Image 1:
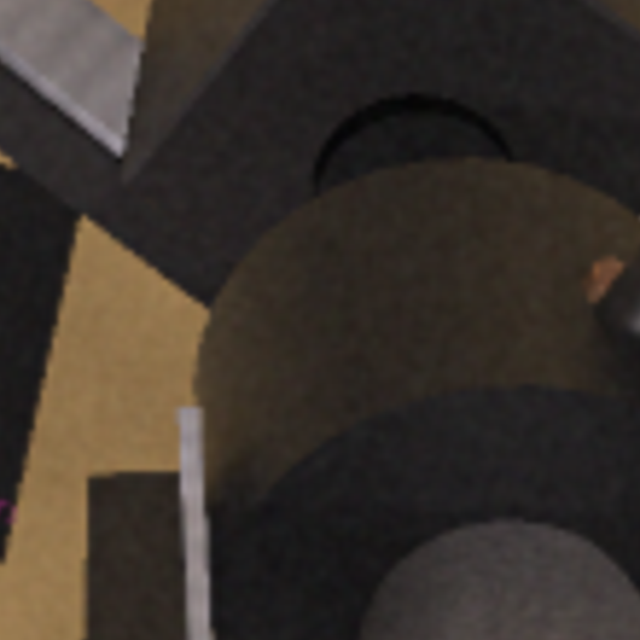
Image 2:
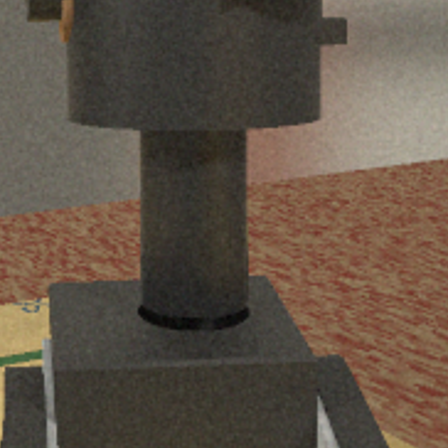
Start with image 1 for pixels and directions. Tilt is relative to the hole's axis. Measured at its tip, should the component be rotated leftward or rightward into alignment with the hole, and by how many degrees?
Rightward, 4°
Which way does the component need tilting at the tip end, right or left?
Right
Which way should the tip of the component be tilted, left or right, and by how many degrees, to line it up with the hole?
Right, 4 degrees
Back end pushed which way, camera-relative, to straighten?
Toward the camera.
